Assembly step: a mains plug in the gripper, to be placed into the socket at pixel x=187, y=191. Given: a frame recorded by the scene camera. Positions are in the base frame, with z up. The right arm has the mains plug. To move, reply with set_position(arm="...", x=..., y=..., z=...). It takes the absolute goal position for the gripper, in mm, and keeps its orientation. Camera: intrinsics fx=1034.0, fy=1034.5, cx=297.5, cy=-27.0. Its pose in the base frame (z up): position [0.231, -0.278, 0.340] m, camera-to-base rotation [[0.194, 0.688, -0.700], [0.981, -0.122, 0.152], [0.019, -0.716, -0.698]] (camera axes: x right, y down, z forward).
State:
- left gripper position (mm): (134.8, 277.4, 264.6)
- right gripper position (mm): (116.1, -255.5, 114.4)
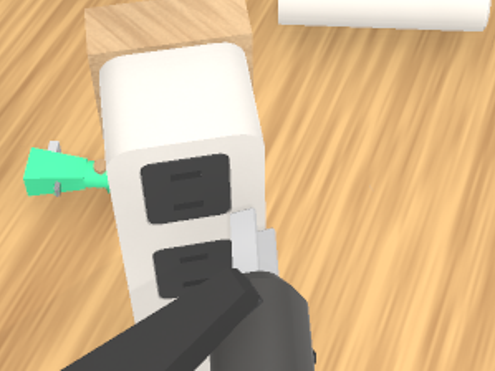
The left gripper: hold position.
set_position(arm="left", x=134.8, y=277.4, z=264.6)
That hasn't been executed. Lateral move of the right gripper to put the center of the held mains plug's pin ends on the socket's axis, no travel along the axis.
set_position(arm="right", x=116.1, y=-270.7, z=124.1)
